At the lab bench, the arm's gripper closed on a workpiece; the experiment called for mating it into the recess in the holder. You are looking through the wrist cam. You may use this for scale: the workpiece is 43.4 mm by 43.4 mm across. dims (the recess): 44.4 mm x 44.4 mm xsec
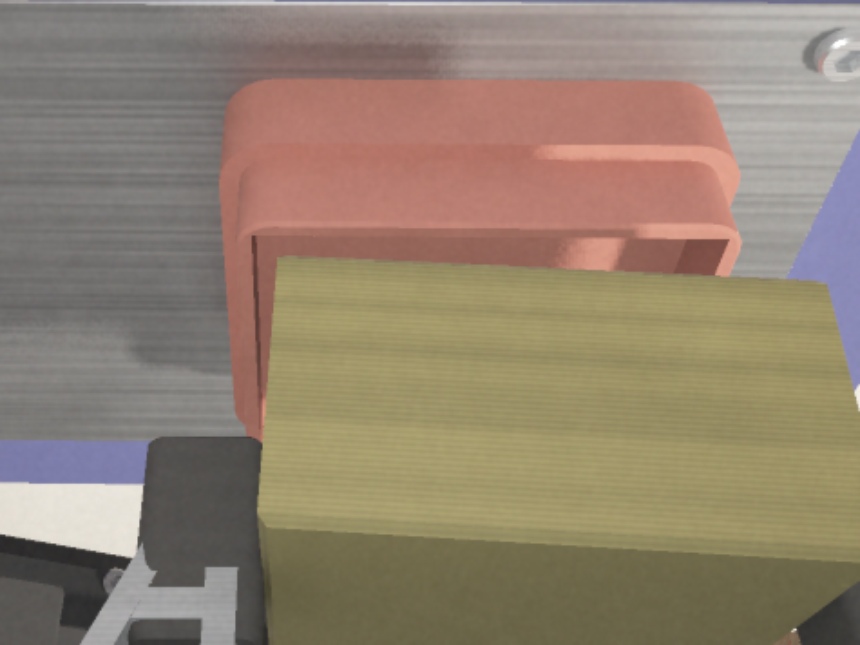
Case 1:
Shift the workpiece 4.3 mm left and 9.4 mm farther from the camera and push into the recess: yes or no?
No. Tilt the workpiece's tail end 4.4° right and 7.8° closer to the camera, pivoting on its leading end. Then make that move, and guide it straight in.
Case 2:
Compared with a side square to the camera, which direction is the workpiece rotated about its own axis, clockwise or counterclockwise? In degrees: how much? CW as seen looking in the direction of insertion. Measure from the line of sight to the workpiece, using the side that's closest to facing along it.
10.0° clockwise
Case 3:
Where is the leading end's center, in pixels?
[507, 384]
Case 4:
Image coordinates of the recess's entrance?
[463, 376]
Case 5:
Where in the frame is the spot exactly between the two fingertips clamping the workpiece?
[515, 470]
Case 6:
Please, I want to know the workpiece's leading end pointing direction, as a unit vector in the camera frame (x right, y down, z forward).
[0.07, -0.82, 0.57]
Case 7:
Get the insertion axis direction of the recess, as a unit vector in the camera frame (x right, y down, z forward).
[0.02, -0.72, 0.69]
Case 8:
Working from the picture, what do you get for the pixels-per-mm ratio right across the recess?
9.4
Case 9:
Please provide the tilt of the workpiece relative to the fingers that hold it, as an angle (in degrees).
11.3
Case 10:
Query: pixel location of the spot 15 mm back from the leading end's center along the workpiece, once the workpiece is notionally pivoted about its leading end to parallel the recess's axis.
[528, 528]
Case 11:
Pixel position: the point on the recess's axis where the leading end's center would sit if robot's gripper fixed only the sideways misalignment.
[470, 440]
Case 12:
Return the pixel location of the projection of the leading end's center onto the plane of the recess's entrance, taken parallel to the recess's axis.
[497, 318]
